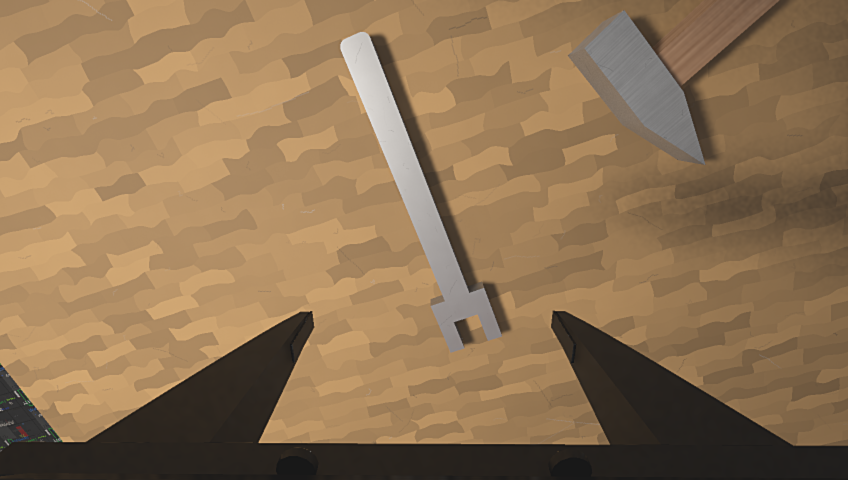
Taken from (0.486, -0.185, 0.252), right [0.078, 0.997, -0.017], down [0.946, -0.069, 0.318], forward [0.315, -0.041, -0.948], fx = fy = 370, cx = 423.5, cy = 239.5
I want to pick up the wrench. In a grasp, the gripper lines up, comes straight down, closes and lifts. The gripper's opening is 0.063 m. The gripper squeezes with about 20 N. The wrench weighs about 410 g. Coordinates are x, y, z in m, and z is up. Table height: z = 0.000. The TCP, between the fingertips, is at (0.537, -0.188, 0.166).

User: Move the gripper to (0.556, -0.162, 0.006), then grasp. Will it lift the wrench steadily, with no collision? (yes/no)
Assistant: no

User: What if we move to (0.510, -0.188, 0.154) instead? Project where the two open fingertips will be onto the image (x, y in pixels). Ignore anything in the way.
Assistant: (309, 209) and (540, 208)

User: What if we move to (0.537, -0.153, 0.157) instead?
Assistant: (443, 294) and (666, 294)

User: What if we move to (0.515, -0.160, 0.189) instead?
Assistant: (407, 269) and (752, 268)

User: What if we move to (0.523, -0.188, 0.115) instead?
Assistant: (346, 217) and (511, 216)

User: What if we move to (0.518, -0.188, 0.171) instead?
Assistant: (293, 257) and (560, 256)

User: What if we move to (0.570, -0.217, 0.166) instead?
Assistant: (238, 422) and (450, 423)

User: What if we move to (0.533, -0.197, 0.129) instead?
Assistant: (318, 255) and (495, 254)
